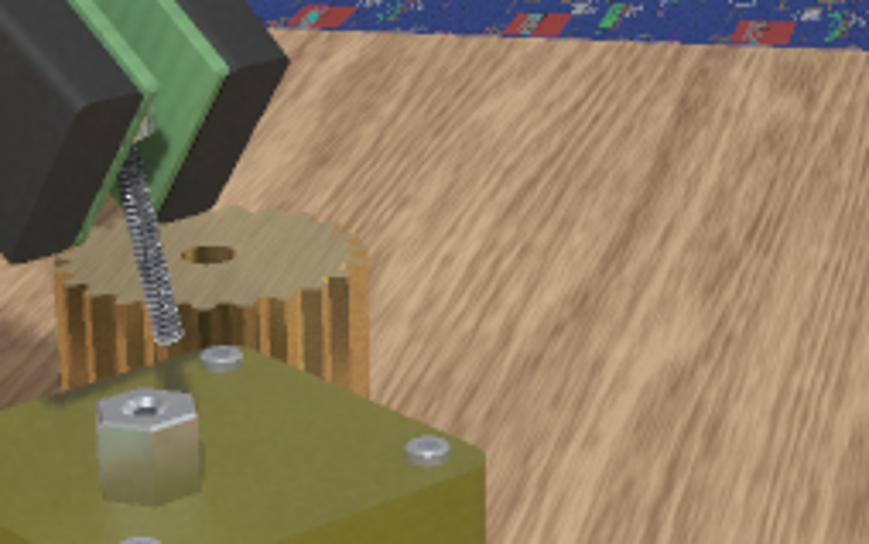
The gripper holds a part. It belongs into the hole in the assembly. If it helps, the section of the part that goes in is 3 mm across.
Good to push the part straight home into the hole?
No. Tilt the part's back end 10° right and 2° toward the camera, pivoting on its leading end. Shift the part 3 mm left and 2 mm away from the camera. Then push it straight in.
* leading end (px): (169, 338)
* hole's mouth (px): (145, 406)
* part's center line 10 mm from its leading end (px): (145, 241)
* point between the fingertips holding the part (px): (150, 161)
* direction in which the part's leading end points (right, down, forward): [0.20, 0.91, 0.37]
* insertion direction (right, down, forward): [0.03, 0.91, 0.41]

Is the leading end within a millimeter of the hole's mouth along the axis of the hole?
no
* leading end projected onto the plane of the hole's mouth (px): (173, 413)
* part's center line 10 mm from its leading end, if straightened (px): (163, 240)
